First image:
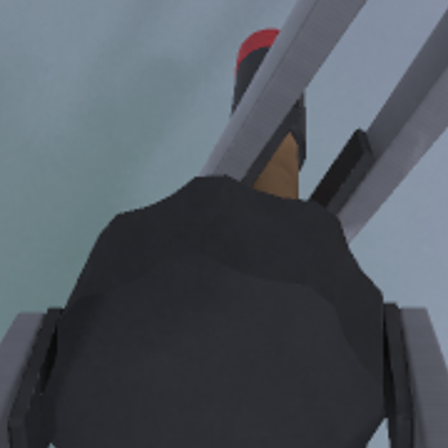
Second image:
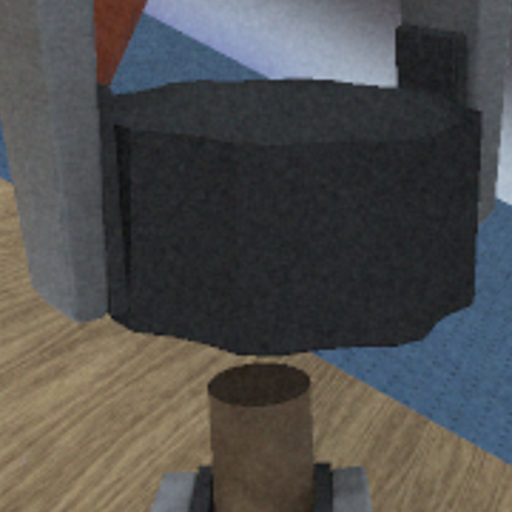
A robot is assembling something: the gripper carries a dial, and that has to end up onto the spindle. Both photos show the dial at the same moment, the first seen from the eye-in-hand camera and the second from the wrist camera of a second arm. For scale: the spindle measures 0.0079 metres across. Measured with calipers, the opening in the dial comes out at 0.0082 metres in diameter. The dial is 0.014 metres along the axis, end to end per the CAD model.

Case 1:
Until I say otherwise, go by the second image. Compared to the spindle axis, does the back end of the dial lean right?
yes

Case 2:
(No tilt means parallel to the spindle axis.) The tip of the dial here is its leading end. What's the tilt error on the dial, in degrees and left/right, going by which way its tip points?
3.2° left

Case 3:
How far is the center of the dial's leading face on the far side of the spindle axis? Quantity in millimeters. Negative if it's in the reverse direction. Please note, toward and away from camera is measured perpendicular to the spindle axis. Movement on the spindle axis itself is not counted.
0.9

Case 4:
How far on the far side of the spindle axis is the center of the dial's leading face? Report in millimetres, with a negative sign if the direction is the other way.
0.9

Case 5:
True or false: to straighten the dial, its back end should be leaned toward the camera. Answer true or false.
true

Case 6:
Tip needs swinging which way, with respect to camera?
Away from the camera.
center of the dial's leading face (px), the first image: (230, 312)
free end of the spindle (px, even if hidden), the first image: (259, 276)
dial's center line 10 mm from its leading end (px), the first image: (216, 379)
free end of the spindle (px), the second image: (259, 383)
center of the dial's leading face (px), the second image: (285, 291)
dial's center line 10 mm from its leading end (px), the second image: (288, 162)
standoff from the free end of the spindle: 7.0 mm
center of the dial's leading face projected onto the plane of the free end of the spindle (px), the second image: (289, 377)
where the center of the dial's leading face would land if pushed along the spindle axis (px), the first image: (234, 273)
